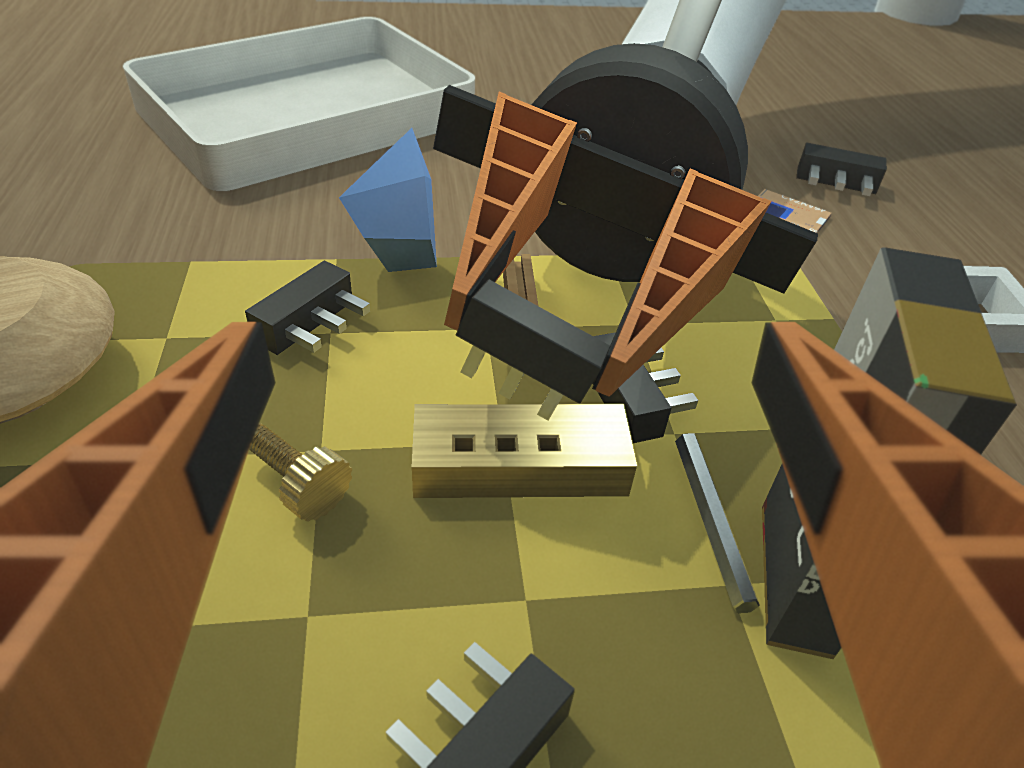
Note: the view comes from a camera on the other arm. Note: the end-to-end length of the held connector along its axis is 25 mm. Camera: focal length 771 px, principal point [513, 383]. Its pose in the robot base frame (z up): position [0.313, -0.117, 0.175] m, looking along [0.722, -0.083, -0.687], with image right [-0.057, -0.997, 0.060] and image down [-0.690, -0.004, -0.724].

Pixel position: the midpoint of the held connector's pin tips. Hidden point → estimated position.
[506, 393]
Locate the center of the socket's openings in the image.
[506, 443]
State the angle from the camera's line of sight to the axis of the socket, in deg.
42
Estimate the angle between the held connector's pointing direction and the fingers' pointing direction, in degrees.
80
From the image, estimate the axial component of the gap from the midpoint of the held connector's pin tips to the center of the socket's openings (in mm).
13.1
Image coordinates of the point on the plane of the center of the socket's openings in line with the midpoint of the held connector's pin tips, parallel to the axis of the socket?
[503, 425]
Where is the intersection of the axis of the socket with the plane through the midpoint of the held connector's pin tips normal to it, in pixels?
[509, 410]
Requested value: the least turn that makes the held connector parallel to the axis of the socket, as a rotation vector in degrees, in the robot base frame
[-20, -5, 0]
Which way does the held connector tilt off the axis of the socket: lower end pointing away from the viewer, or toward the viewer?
Toward
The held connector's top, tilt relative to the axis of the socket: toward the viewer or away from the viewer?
Away
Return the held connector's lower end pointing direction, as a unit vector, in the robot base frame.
[-0.08, 0.34, -0.94]
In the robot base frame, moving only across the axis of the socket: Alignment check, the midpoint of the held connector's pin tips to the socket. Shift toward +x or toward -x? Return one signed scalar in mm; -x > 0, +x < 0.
+6.6
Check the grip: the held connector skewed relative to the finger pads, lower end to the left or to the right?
Left
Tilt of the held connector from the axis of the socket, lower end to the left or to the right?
Left
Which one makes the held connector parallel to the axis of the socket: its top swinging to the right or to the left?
Left
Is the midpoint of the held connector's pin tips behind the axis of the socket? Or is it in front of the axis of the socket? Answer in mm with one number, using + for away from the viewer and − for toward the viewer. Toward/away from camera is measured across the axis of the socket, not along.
+6.5
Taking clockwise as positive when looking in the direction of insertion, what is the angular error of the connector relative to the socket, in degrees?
23°
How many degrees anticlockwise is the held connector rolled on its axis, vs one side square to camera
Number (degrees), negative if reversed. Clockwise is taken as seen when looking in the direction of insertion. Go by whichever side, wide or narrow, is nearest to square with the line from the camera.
-2
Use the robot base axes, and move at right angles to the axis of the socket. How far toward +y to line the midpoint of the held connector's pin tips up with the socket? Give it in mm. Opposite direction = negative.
-0.5
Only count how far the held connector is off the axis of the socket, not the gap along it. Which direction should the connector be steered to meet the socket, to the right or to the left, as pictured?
It should be steered to the right.
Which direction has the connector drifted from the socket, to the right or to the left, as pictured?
It has drifted to the left.
